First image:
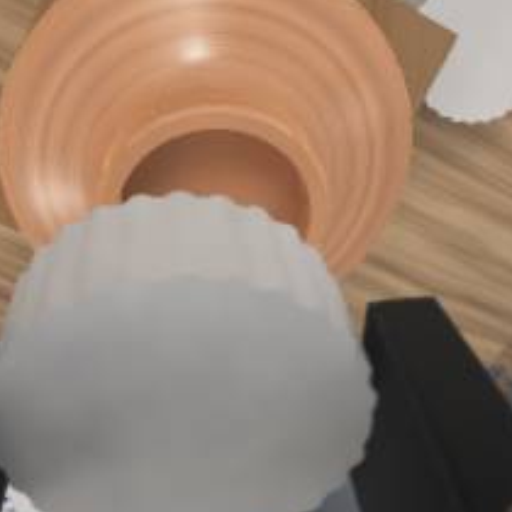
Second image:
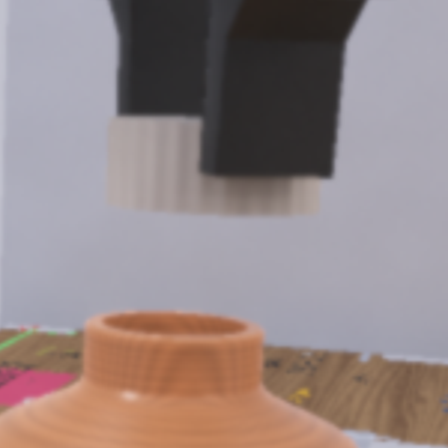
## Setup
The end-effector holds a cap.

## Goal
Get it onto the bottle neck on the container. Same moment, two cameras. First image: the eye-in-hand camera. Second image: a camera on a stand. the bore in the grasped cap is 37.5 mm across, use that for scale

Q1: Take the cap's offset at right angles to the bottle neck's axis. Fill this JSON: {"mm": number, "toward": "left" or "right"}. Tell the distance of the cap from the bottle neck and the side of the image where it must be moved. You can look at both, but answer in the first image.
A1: {"mm": 6.1, "toward": "right"}

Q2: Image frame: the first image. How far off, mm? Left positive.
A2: 6.1 mm

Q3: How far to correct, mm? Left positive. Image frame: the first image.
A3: -6.1 mm

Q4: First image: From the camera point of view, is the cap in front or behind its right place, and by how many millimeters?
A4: Behind, 4.0 mm
